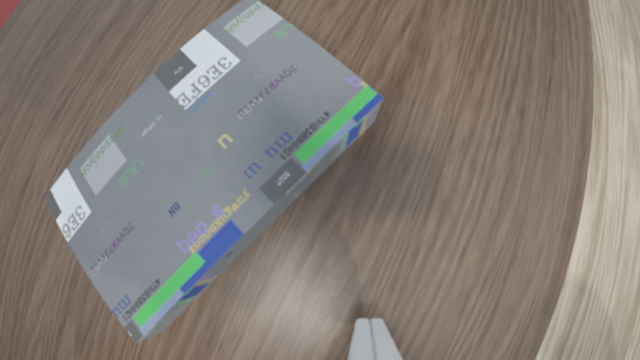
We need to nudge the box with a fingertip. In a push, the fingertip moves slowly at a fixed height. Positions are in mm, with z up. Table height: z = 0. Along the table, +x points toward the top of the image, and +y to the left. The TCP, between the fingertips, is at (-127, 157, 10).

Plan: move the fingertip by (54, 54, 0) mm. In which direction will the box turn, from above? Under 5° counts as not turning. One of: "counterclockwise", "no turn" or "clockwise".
no turn

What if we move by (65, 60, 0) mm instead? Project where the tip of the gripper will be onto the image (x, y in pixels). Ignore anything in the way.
(203, 148)

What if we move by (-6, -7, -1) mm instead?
(385, 346)
